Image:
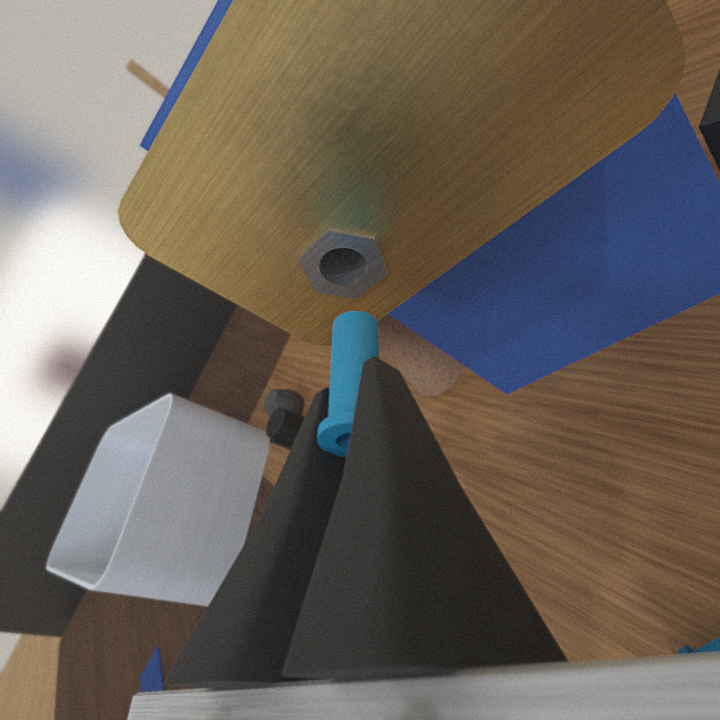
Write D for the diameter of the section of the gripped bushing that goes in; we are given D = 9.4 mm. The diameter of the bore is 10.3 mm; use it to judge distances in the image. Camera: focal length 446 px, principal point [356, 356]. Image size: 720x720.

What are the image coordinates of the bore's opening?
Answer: [343, 267]
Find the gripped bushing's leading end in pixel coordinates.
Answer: [355, 326]
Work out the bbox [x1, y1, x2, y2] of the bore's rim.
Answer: [319, 247, 367, 285]
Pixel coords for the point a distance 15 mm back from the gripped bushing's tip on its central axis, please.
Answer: [355, 386]
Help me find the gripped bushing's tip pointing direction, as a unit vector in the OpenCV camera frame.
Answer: [0.00, -0.78, 0.62]
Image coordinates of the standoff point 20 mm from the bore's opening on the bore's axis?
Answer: [341, 338]
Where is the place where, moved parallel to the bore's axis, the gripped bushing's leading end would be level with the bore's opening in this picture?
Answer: [355, 287]
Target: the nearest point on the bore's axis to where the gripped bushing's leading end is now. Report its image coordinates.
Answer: [342, 306]
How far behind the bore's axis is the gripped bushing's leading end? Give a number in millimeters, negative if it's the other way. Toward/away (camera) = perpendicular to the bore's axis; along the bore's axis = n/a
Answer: +5.7
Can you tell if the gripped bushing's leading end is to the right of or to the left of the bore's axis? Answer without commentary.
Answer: Right
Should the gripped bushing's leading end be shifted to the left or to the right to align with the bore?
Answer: Left
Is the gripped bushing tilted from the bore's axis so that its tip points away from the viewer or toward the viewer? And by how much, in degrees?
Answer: 0°
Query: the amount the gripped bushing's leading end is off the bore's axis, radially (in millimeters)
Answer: 6.4 mm
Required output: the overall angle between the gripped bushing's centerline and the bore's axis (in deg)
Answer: 0°
